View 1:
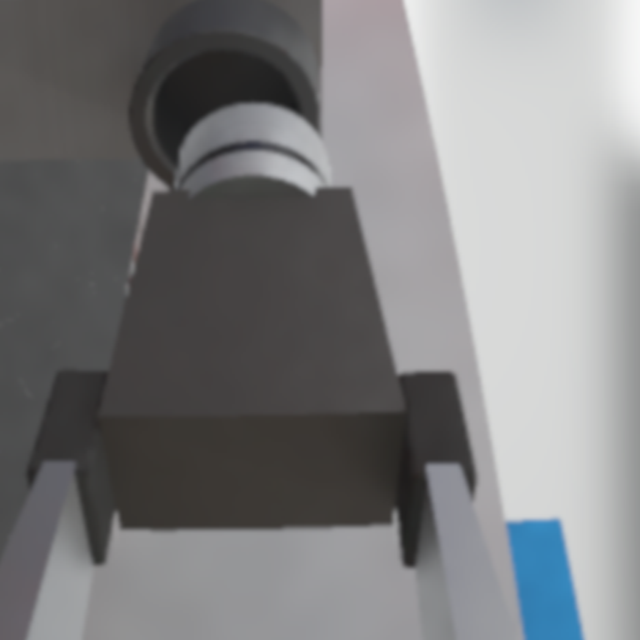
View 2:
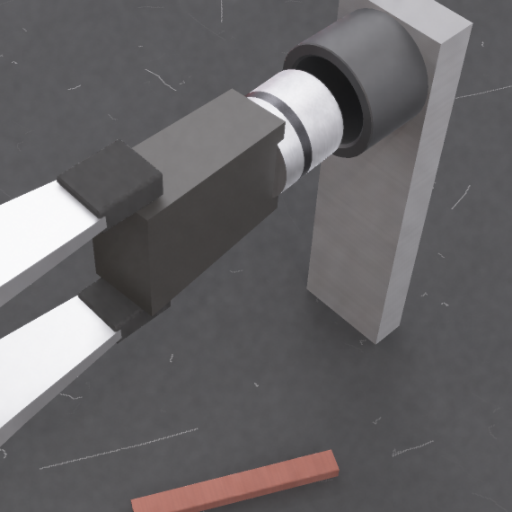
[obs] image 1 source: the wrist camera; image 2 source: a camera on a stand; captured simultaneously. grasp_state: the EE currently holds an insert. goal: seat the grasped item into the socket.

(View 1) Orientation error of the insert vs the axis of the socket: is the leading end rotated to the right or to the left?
left

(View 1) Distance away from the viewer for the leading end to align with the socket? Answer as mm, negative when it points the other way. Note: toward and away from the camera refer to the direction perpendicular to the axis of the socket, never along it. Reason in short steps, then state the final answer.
View 1: leading end at (253, 167), socket at (224, 121)
View 2: leading end at (307, 112), socket at (325, 102)
Let g be the gap along the axis, d the offset away from view 1's camera, and s the offset to the right in view 1
s ≈ 6.9 mm
In view 1 it looks 8.0 mm out along the axis: 0.4 g + 0.91 d - 0.04 s = 8.0
In view 2 it looks 6.1 mm out along the axis: 0.81 g - 0.29 d - 0.51 s = 6.1
Solving: g = 13.1 mm, d = 3.3 mm
Final answer: -3.3

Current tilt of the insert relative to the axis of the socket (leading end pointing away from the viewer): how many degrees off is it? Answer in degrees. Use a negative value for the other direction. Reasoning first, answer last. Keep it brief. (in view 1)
If it were straight, the insert would be seen about 26° from end-on
It's seen about 31° from end-on
Its tail end leans 31 - 26 = 5° away from the viewer, so its leading end points toward the viewer
Final answer: -5
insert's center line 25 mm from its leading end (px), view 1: (253, 240)
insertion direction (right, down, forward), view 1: [0.00, -0.51, 0.86]
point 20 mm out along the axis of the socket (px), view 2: (280, 131)
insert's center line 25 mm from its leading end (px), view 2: (253, 151)
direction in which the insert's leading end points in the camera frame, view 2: [0.68, -0.57, 0.46]
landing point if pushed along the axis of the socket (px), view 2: (336, 93)
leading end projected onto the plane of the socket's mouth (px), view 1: (255, 139)
